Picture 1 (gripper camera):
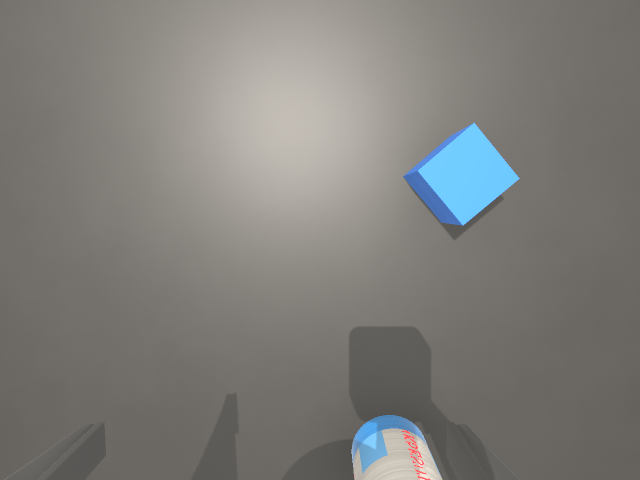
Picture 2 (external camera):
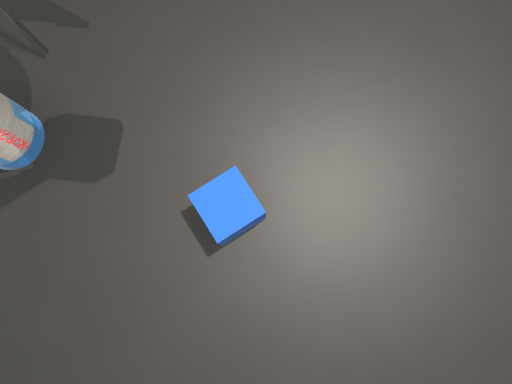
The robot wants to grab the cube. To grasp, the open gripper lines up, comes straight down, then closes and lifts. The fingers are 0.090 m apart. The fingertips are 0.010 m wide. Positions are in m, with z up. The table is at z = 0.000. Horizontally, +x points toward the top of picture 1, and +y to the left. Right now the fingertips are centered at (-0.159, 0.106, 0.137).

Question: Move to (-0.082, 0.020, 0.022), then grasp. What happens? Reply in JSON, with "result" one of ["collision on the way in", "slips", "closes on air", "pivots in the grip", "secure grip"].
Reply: {"result": "secure grip"}

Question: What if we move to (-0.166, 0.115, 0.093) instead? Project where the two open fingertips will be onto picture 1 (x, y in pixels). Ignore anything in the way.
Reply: (148, 386) and (385, 387)

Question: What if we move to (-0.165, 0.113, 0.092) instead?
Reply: (154, 383) and (389, 383)

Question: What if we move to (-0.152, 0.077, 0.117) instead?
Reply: (232, 381) and (519, 381)
